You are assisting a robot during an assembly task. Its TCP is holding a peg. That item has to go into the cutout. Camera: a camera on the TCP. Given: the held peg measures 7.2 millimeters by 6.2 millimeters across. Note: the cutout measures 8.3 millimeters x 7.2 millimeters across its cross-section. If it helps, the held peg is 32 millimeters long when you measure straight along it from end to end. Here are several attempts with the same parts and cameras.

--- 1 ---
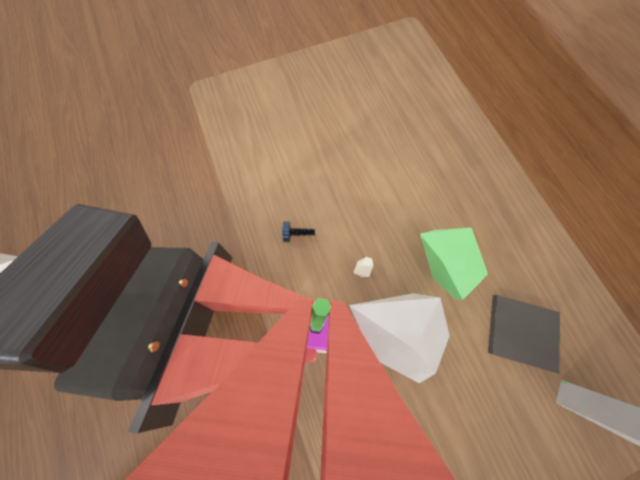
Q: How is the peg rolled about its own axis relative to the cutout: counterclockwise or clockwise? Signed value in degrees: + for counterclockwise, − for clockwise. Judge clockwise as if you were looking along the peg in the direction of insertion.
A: 0

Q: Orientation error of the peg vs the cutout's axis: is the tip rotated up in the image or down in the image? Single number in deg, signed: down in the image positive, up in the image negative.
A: 0

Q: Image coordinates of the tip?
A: (316, 324)

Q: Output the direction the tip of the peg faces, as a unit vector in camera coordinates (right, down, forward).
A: [-0.08, 0.53, 0.84]

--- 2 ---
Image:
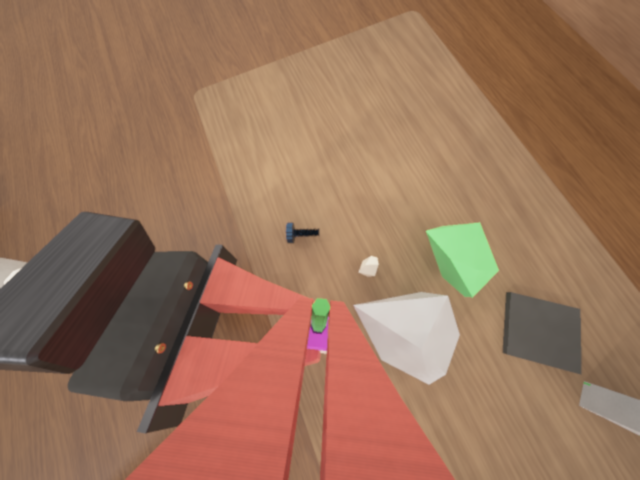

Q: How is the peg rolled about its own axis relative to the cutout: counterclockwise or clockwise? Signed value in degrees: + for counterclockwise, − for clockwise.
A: 0

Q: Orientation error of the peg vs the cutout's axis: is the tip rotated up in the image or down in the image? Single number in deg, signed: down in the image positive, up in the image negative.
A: 0

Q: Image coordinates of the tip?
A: (318, 324)

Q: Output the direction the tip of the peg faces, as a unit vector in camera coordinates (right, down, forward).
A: [-0.03, 0.54, 0.84]

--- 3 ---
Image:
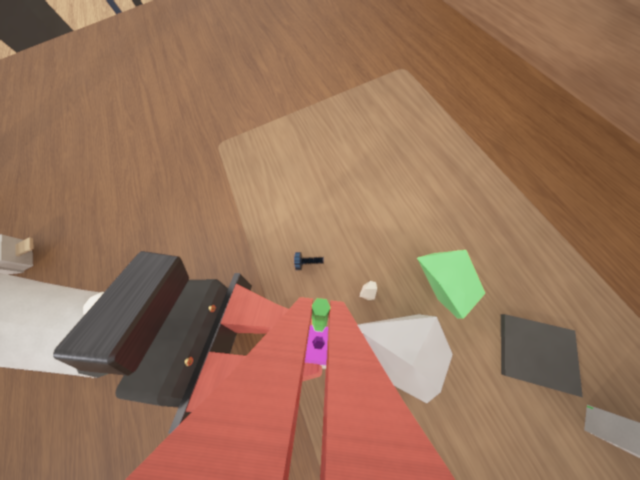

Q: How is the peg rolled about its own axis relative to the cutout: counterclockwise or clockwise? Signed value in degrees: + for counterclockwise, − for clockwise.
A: +1

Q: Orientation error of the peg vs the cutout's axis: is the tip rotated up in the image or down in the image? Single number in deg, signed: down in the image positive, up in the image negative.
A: -6

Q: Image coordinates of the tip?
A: (319, 324)

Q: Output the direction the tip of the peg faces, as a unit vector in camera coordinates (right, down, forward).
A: [-0.02, 0.54, 0.84]

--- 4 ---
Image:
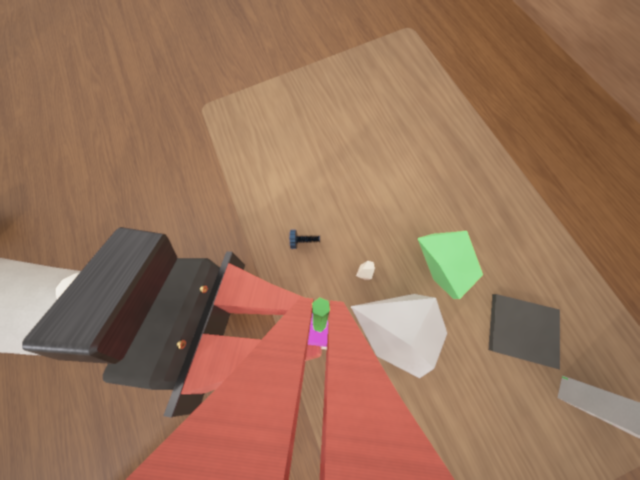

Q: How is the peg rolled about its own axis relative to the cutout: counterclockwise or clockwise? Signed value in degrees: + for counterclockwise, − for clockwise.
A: -16

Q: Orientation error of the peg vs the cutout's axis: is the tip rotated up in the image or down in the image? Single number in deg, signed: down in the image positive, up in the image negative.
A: 0

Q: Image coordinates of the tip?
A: (319, 324)

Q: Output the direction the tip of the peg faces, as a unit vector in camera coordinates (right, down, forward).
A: [-0.02, 0.54, 0.84]

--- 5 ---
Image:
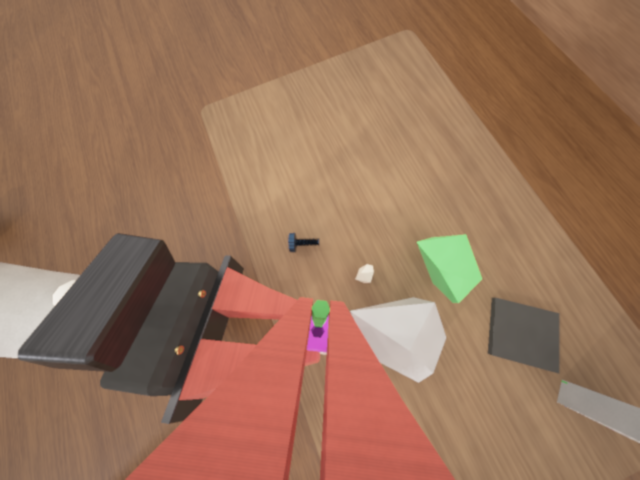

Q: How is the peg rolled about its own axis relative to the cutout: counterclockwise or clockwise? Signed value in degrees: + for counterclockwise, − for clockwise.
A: 0

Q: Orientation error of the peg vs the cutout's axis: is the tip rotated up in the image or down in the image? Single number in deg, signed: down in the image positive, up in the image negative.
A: -6

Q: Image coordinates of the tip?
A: (318, 319)

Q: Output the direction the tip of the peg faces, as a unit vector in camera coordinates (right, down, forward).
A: [-0.03, 0.46, 0.89]
